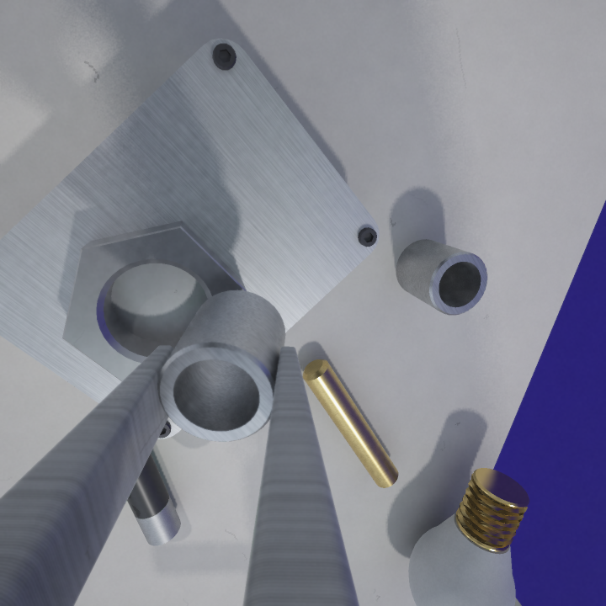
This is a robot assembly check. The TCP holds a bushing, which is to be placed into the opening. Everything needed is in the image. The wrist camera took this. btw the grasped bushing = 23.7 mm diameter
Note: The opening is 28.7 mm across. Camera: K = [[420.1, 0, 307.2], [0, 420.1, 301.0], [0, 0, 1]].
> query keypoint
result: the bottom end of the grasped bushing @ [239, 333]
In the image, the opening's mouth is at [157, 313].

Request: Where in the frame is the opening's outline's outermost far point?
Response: [160, 359]
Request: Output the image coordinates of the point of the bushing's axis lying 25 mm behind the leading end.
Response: [218, 390]
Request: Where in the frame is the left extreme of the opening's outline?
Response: [102, 315]
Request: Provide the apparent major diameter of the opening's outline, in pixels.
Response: 107 px
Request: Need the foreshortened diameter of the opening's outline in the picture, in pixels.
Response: 95 px
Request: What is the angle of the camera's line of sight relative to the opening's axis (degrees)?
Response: 20°
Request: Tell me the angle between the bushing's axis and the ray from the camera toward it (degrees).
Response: 29°
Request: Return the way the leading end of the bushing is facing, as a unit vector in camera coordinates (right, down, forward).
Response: [0.02, -0.39, 0.92]
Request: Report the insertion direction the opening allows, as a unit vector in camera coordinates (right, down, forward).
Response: [-0.25, -0.30, 0.92]
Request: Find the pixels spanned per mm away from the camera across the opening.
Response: 3.3
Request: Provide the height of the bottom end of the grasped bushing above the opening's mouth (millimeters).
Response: 18 mm
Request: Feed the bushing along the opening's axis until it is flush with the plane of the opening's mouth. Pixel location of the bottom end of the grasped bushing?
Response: [233, 310]
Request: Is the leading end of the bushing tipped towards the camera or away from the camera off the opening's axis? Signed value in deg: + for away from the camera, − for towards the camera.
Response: -6
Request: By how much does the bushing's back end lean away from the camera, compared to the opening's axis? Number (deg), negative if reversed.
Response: 6
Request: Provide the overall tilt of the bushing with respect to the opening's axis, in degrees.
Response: 16°
